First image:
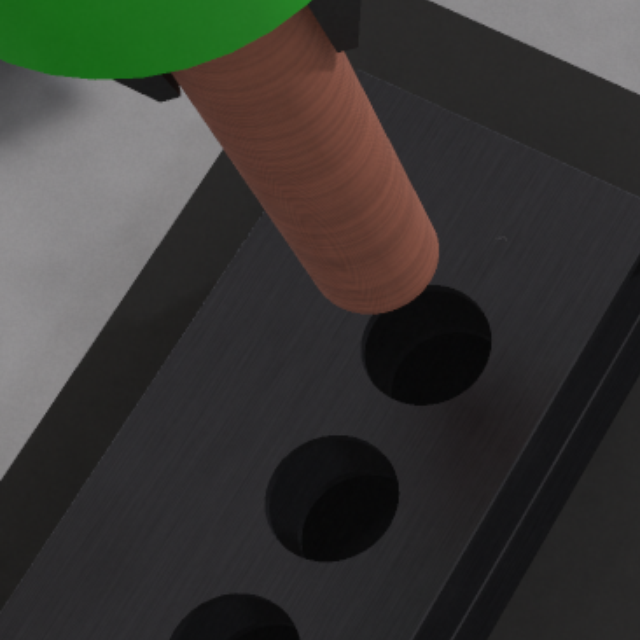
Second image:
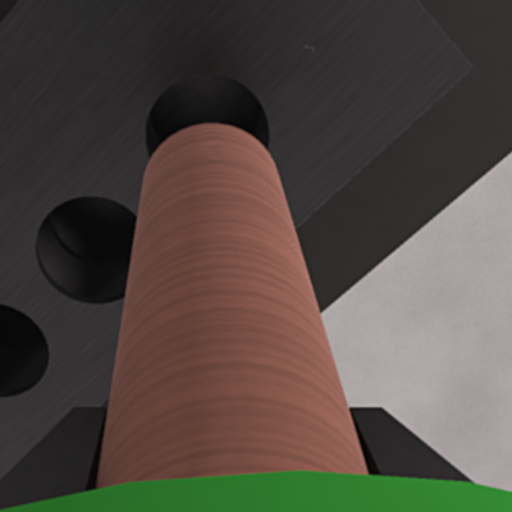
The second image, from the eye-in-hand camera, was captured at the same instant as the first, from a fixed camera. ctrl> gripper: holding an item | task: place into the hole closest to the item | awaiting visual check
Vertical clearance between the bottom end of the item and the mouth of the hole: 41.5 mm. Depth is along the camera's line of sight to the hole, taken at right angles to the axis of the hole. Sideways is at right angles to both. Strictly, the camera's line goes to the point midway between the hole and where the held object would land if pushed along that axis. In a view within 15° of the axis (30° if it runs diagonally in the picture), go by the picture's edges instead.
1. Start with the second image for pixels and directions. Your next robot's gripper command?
Shift the item 1 mm away from the camera. Then slide it straight in.
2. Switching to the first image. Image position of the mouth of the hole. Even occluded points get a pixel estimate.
(426, 344)
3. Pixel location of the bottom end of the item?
(374, 254)
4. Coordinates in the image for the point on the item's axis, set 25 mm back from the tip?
(339, 195)
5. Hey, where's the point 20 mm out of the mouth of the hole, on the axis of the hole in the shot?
(403, 306)
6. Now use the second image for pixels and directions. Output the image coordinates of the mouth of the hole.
(207, 137)
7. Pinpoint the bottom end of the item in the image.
(210, 192)
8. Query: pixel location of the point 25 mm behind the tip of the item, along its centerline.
(214, 245)
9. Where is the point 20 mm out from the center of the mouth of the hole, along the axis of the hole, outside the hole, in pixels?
(208, 164)
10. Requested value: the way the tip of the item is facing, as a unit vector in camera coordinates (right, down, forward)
[0.00, -0.49, 0.87]
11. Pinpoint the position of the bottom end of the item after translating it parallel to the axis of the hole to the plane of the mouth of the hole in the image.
(207, 131)
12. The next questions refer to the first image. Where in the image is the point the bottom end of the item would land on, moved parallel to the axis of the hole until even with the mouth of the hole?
(424, 338)
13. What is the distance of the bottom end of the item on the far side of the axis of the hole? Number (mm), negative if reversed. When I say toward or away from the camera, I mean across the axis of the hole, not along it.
1
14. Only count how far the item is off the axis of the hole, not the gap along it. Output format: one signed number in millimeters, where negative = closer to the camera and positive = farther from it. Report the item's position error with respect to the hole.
1
